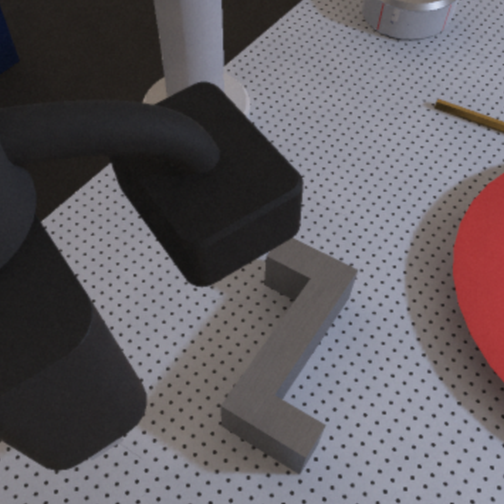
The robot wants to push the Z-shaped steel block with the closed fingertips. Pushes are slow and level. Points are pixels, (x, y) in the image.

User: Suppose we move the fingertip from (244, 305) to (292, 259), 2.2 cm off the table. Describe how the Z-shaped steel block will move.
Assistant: It slides, and turns clockwise by about 10° (seen from above).
